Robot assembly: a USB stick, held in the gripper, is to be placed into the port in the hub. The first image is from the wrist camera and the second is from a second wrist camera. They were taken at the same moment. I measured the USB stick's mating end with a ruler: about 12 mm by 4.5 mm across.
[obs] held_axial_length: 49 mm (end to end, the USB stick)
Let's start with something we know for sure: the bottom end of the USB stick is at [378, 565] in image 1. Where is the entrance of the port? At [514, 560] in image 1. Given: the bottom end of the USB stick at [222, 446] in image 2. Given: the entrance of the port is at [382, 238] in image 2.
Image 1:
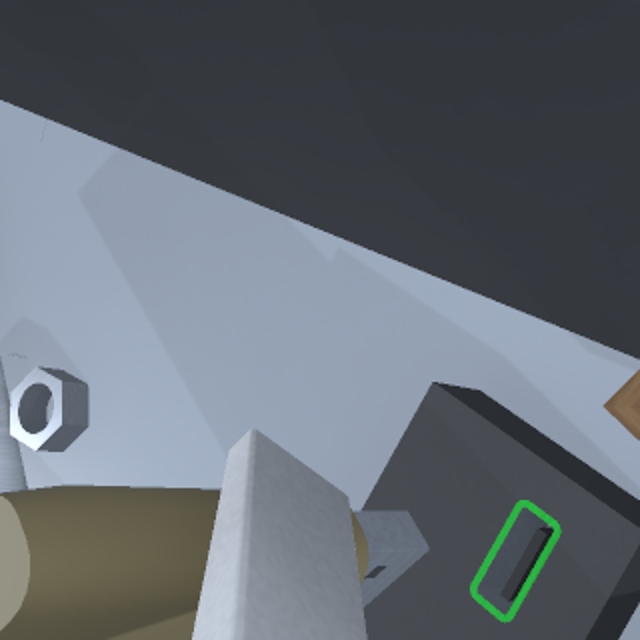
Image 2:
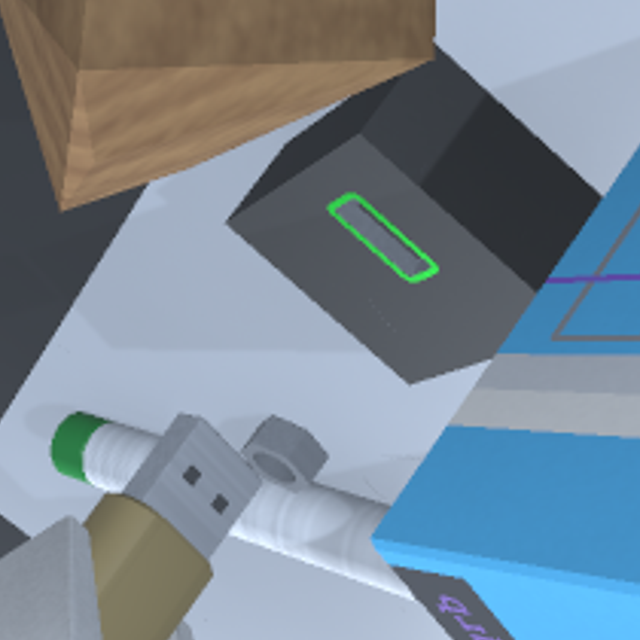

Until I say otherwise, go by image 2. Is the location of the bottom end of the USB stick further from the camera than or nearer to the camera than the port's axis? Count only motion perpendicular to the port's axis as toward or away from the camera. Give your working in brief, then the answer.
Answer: Image 2: tip at [222, 446], port at [382, 238]
Image 1: tip at [378, 565], port at [514, 560]
Let g be the gap along the axis, d the offset away from image 2's camera, and s the offset to the right in image 2
s ≈ -0.7 mm
In image 2 it looks 28.0 mm out along the axis: 0.85 g + 0.52 d = 28.0
In image 1 it looks 13.4 mm out along the axis: 0.4 g + 0.82 d + 0.4 s = 13.4
Solving: g = 32.4 mm, d = 0.9 mm
=> Further

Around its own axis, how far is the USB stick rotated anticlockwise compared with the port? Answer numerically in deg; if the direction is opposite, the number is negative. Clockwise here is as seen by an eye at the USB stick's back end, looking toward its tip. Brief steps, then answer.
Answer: Across its tip, its midline runs from [190, 413] to [252, 479]
Matched to the port, that would run from [181, 413] to [262, 479]
So it's rolled about 20° clockwise
=> -20

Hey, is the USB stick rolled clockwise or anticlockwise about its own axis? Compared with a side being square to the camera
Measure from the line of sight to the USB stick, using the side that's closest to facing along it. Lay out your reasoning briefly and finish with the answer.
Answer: Across its tip, its midline runs from [190, 413] to [252, 479]
Square to the camera, that would run from [177, 416] to [267, 477]
So it's rolled about 35° clockwise
=> Clockwise

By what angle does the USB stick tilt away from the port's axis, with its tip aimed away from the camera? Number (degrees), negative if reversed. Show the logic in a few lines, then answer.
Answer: Tip at [222, 446]
20 mm back along its center line: [120, 589]
If it were straight, that would be at [120, 585]
The difference has a component of 3.1 px further from the camera
At about 2.32 px/mm, that's 3.1 / 2.32 = 1.3 mm
Its back end leans asin(1.3 / 20) = 4° that way, so its tip points nearer to the camera
=> -4

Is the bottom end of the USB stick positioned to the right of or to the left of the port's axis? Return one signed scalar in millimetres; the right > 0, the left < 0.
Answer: -0.7

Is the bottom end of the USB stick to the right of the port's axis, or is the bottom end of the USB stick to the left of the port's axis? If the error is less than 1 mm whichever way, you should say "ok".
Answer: ok
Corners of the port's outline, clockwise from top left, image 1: [523, 505], [555, 529], [505, 616], [475, 590]
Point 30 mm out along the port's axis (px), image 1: [395, 574]
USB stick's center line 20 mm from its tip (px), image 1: [248, 573]
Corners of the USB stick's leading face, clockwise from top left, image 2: [178, 411], [203, 415], [265, 481], [239, 476]
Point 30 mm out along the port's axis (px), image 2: [241, 432]
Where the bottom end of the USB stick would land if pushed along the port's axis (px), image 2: [375, 237]
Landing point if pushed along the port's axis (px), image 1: [510, 552]
